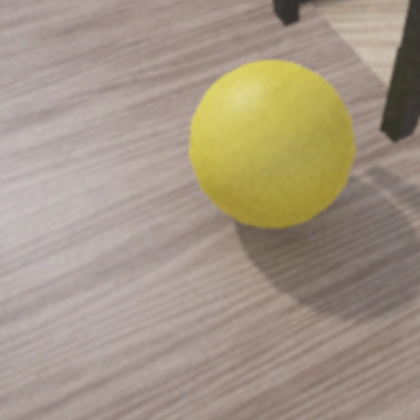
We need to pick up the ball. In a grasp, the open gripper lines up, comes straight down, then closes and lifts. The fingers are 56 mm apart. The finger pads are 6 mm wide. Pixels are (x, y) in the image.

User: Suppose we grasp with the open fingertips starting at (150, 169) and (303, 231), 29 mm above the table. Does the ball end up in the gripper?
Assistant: No
